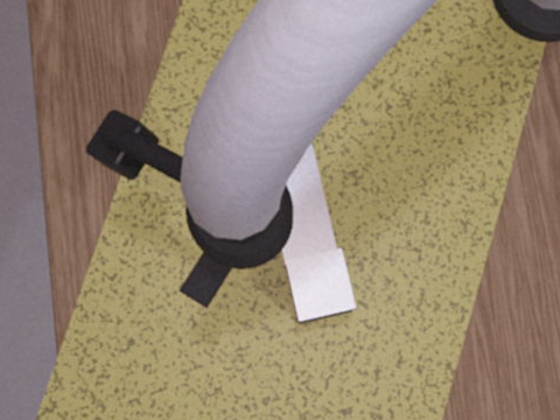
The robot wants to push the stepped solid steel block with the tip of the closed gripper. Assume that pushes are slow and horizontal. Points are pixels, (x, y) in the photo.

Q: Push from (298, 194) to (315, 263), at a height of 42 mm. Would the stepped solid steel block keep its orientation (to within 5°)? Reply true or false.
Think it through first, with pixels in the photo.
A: In the photo, it goes mostly down.
The center of mass is at (312, 258).
The push's line passes through the center of mass.
Pushing down, through the center of mass, slides it with almost no turn.
Answer: true
